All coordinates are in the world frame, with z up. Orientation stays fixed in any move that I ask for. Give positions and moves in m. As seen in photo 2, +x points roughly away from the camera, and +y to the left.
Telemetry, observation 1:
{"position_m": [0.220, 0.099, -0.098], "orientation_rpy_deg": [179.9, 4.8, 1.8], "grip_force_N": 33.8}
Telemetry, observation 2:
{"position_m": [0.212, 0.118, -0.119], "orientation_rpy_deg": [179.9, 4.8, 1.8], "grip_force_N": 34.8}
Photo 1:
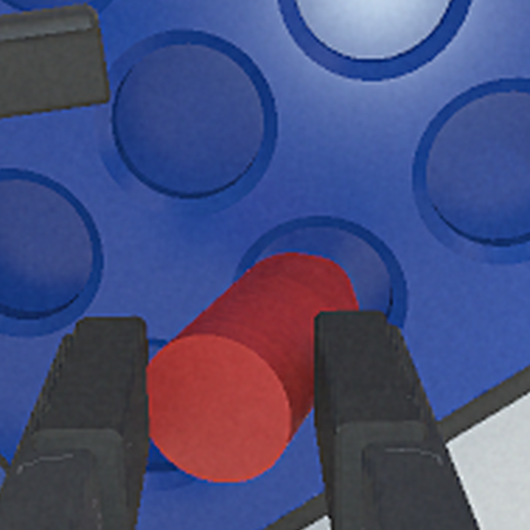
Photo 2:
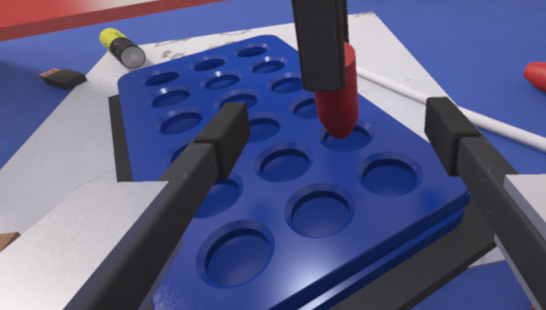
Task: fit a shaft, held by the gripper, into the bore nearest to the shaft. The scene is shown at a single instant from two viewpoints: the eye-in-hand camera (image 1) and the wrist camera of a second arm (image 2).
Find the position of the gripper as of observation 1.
[0.220, 0.099, -0.098]

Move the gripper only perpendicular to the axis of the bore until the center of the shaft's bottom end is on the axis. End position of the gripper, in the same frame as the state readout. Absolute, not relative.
[0.212, 0.116, -0.119]
